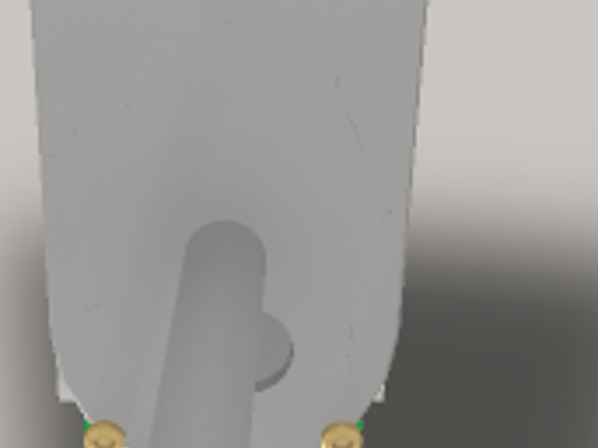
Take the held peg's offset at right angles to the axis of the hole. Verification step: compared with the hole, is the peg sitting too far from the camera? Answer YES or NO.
NO

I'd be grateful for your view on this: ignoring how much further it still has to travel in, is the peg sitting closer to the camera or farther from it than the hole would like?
closer

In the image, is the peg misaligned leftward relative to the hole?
Yes

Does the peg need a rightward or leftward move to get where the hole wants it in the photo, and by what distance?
Rightward, 1.7 mm

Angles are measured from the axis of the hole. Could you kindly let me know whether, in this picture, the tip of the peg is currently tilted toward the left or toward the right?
The tip is tilted toward the right.
